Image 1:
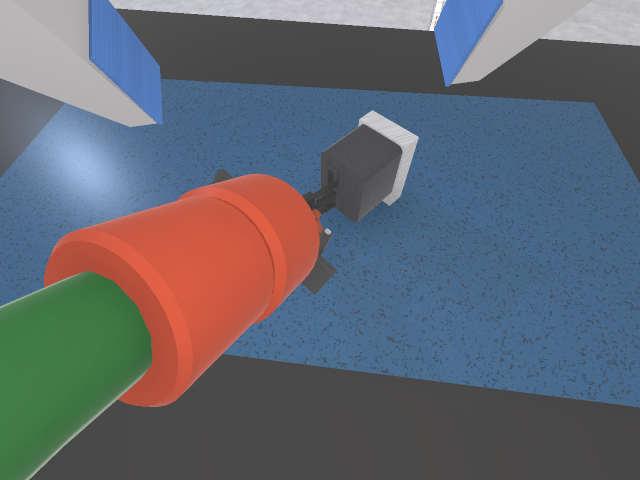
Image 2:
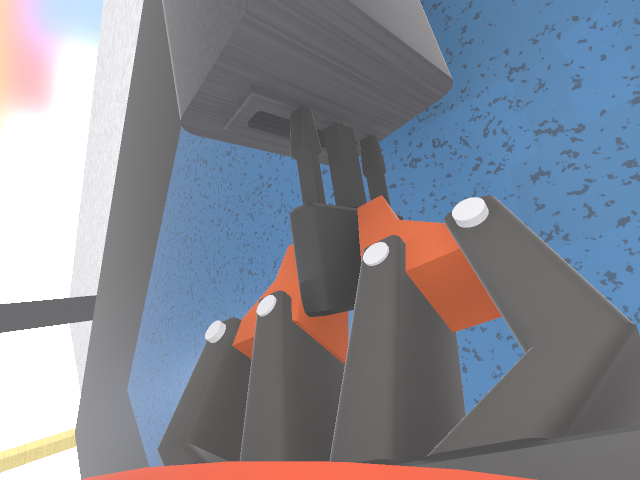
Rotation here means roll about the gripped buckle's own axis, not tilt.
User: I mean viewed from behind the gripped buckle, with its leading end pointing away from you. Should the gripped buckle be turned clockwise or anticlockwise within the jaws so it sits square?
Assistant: Clockwise
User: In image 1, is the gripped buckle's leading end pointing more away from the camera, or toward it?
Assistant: Away
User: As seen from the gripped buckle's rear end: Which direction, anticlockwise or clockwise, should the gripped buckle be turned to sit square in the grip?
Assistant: Clockwise
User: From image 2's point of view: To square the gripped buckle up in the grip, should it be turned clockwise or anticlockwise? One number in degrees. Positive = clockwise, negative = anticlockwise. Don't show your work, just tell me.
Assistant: 15
